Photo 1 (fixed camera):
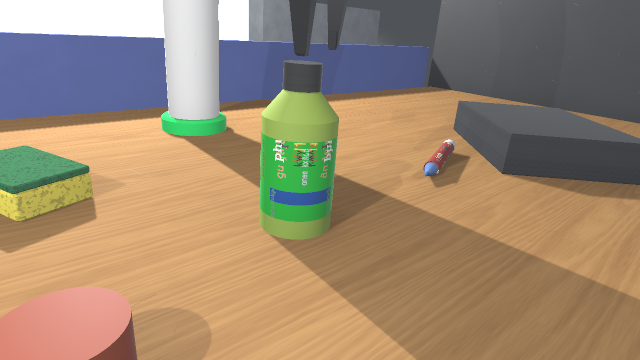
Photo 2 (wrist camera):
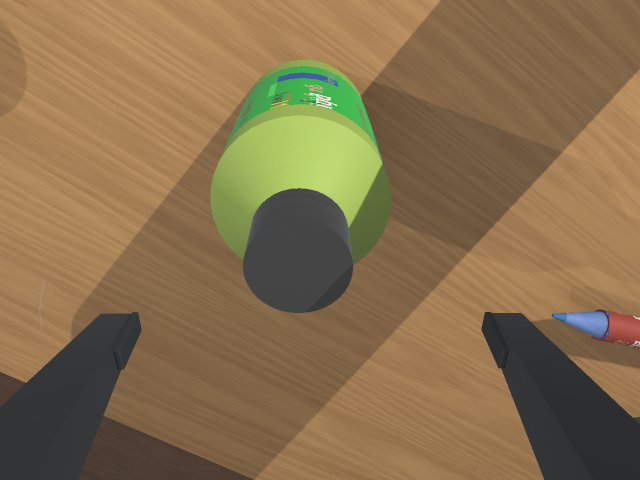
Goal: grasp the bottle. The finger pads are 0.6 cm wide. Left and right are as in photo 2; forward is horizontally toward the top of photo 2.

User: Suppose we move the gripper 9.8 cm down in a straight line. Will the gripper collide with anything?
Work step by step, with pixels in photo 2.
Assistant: Path of the gripper's tip: [312, 320] to [312, 173]
Height above the table: 13.4 cm to 3.6 cm
Nothing is in the way.
Answer: No
